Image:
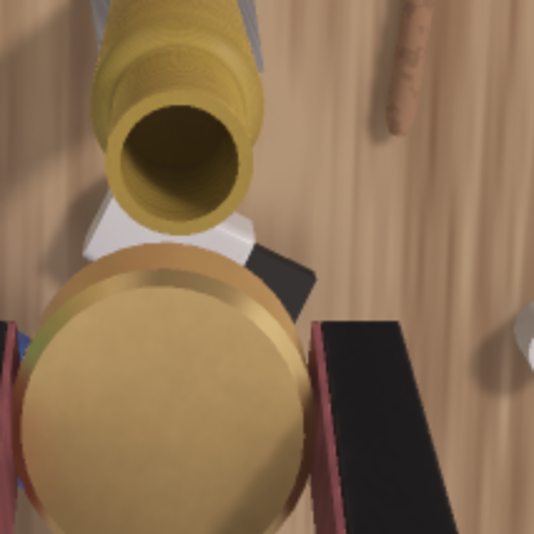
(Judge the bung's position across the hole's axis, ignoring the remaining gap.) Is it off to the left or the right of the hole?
left

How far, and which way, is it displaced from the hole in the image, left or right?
1.3 mm left

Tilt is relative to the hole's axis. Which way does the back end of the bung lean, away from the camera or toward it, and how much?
Toward the camera, 6 degrees.

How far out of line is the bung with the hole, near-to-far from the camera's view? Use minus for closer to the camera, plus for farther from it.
-4.2 mm

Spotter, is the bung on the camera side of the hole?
Yes

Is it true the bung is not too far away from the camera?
Yes

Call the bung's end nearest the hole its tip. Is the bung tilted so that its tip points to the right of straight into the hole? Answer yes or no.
yes

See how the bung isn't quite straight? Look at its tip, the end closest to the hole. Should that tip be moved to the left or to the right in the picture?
Left
